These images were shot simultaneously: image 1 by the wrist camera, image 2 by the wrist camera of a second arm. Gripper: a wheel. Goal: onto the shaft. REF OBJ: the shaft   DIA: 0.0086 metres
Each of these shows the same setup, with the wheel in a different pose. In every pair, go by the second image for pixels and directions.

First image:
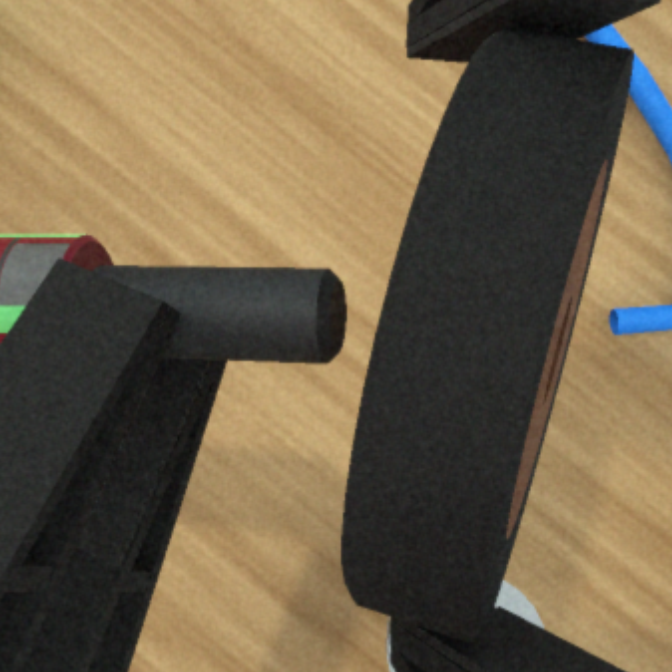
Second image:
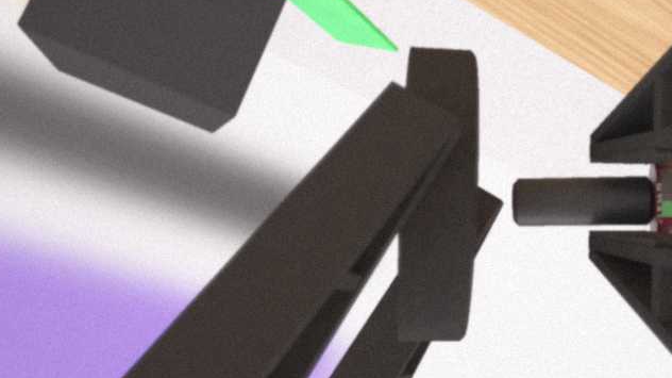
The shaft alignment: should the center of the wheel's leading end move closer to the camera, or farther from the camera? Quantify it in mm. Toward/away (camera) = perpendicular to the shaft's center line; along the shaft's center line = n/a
closer, 0.3 mm
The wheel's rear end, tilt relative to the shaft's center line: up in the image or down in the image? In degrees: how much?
up, 3°
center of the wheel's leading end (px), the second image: (468, 195)

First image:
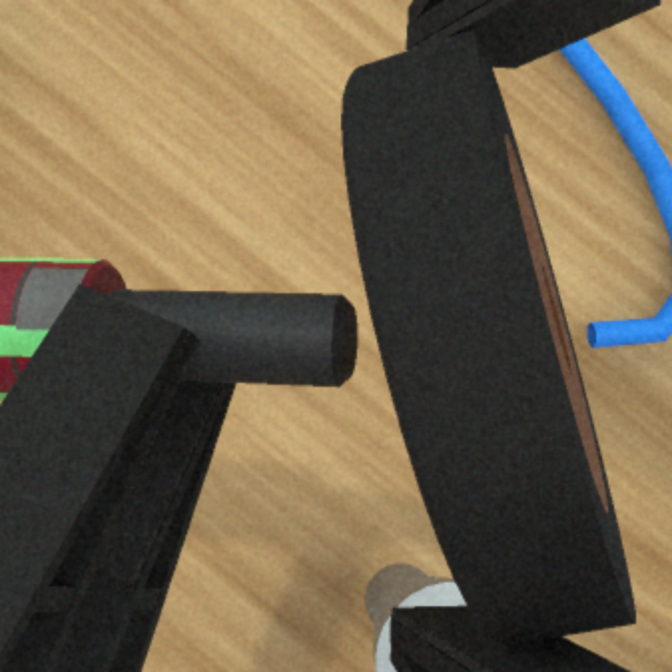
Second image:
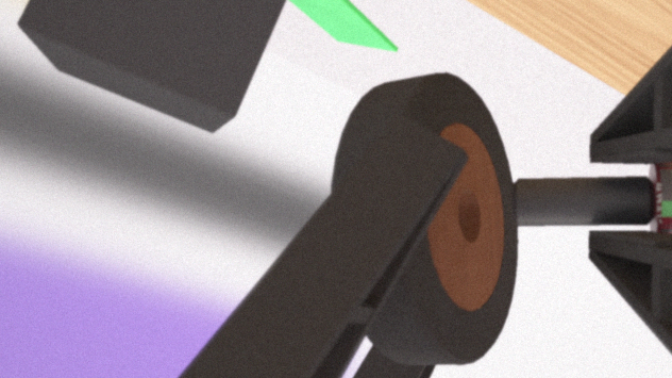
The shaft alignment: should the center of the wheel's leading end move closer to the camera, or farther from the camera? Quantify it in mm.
farther, 1.0 mm
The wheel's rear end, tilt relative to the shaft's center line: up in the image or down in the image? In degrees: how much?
down, 4°
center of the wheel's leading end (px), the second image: (469, 215)

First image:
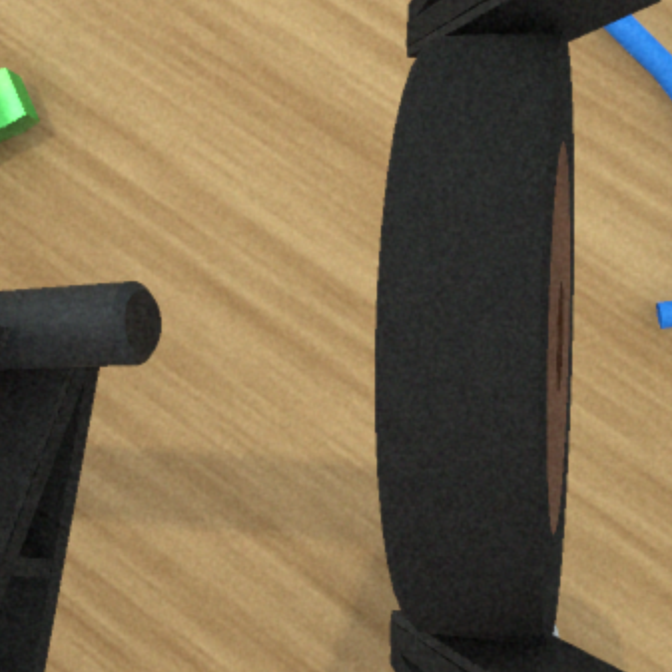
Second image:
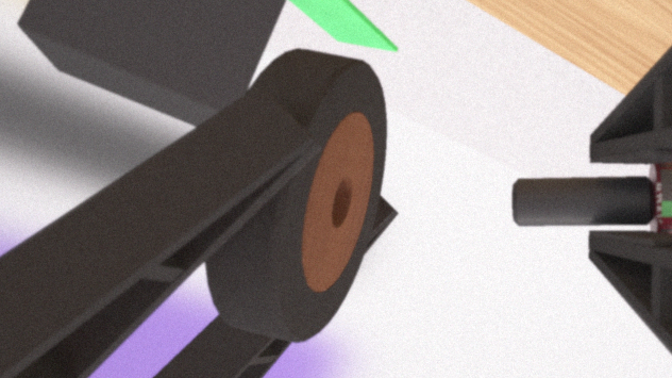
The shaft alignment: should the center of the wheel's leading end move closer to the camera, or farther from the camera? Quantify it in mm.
farther, 2.2 mm
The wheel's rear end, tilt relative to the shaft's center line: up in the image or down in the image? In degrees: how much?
up, 13°
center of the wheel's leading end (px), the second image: (342, 202)

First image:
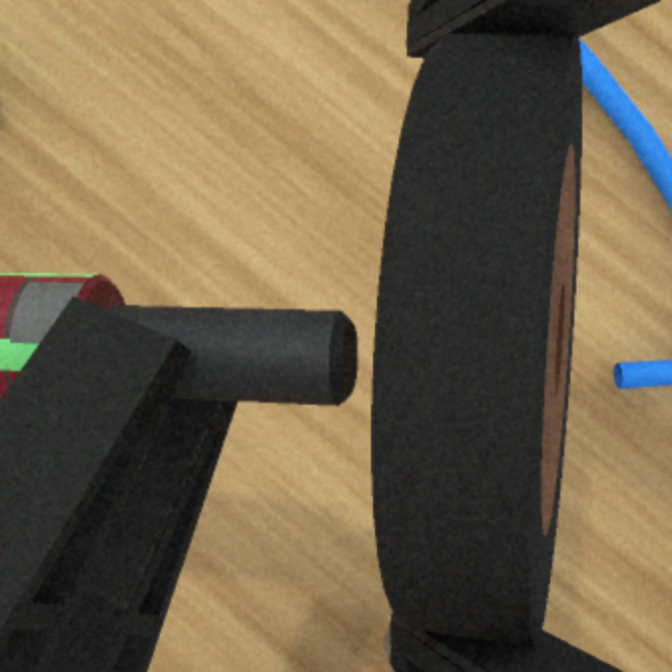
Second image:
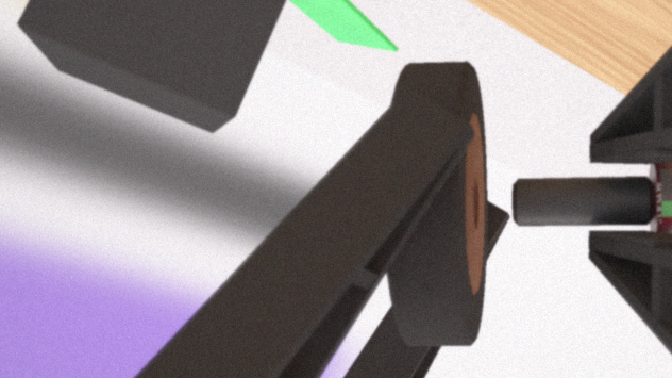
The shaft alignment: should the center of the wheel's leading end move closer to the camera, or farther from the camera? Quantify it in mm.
closer, 2.8 mm
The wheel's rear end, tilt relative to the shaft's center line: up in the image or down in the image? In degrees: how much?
0°
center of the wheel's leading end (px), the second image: (476, 203)

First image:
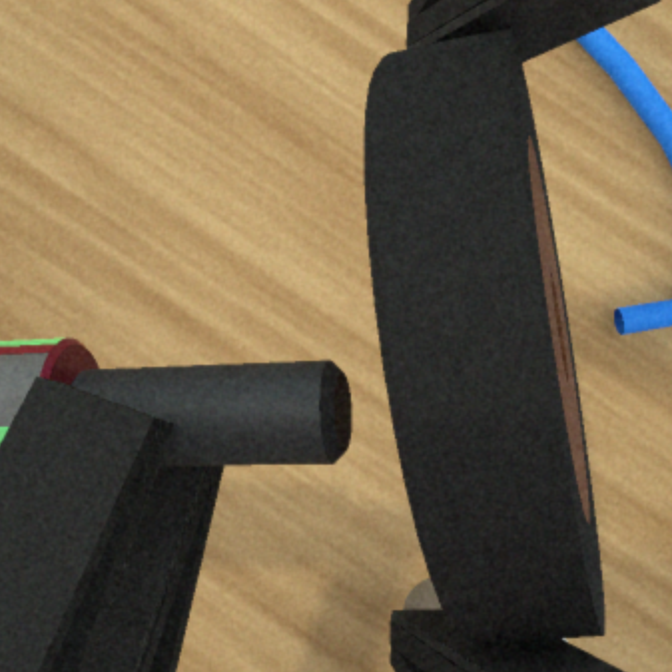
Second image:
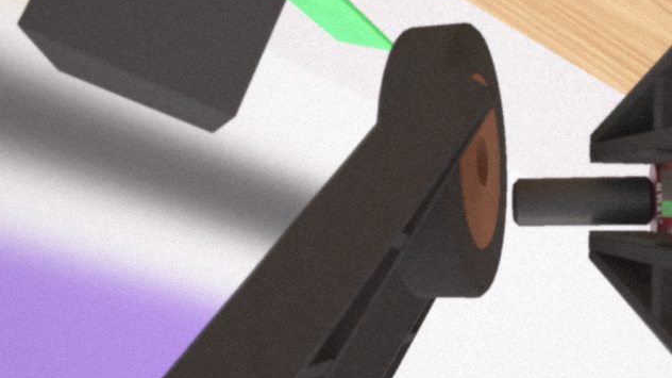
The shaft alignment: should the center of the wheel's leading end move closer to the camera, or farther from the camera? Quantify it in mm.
closer, 6.7 mm
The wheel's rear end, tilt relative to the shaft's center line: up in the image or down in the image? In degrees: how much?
down, 1°
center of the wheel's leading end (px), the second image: (482, 161)
